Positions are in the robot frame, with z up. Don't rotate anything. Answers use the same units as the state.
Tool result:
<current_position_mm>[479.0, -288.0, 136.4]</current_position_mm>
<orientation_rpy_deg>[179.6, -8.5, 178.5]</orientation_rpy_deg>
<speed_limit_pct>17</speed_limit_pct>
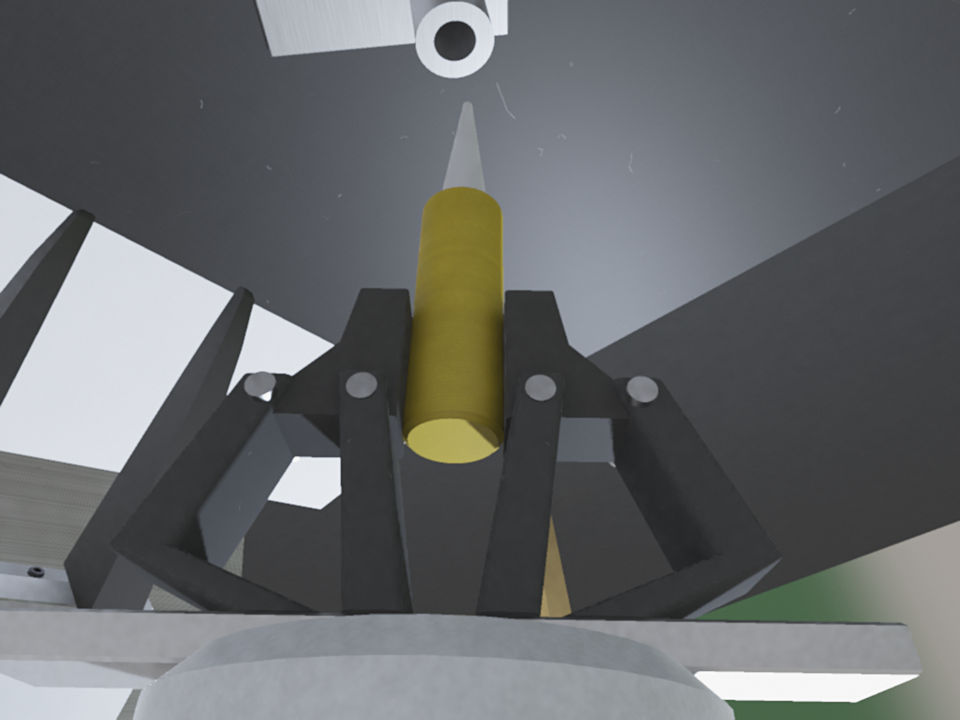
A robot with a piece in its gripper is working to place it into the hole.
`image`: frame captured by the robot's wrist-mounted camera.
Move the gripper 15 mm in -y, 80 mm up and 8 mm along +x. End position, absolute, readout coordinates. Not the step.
[487.0, -303.0, 216.4]

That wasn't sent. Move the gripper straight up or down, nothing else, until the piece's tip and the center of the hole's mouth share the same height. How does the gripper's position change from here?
[0.0, 0.0, -26.3]

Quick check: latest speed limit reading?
17%
